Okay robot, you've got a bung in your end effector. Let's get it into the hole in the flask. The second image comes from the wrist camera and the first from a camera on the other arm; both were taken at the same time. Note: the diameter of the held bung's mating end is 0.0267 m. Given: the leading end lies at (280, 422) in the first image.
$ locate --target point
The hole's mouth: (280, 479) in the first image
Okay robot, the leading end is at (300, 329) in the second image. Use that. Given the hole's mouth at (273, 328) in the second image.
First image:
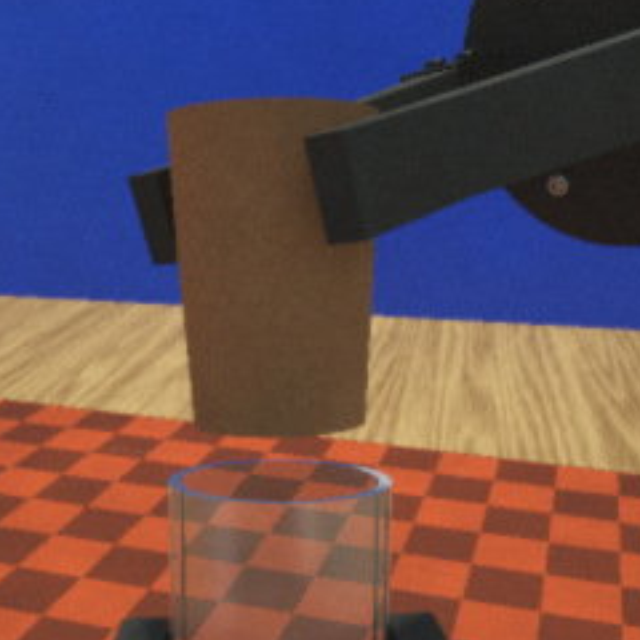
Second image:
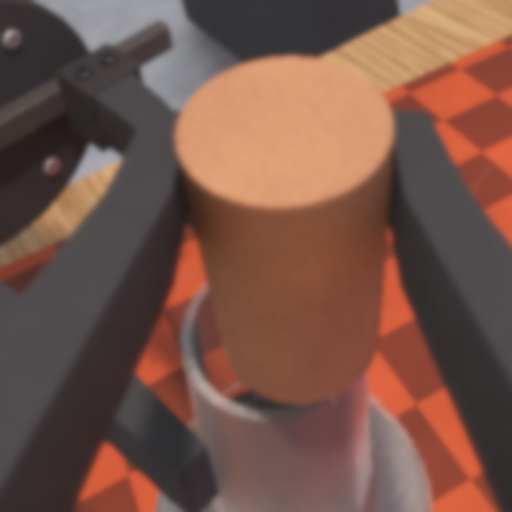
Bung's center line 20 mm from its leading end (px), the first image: (276, 278)
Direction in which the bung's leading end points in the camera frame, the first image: [0.02, 0.98, 0.18]
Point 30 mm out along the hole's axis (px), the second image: (259, 202)
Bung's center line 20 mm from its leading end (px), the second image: (293, 239)
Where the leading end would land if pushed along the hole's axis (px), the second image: (303, 355)
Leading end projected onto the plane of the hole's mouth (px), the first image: (279, 469)
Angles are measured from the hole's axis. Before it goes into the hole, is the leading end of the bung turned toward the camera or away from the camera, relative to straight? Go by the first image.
away
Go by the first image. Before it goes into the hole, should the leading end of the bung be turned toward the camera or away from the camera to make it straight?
toward
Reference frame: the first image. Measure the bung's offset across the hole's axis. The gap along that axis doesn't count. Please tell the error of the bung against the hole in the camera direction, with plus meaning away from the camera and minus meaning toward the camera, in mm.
+6.8 mm
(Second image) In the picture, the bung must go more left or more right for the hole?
More left
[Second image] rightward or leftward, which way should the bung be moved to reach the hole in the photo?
leftward
